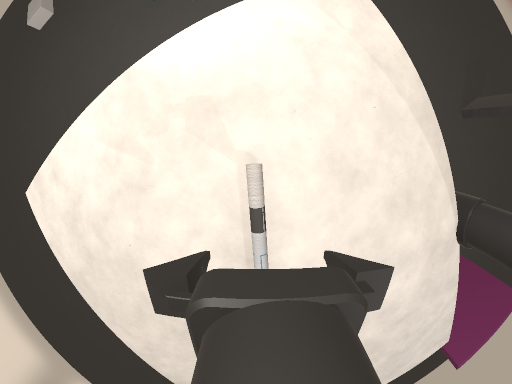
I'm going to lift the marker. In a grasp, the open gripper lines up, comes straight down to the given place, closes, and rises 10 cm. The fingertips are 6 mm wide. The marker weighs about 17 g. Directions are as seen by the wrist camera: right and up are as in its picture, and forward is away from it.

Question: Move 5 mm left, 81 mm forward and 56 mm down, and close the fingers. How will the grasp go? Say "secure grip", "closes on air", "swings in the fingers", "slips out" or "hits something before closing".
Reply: secure grip
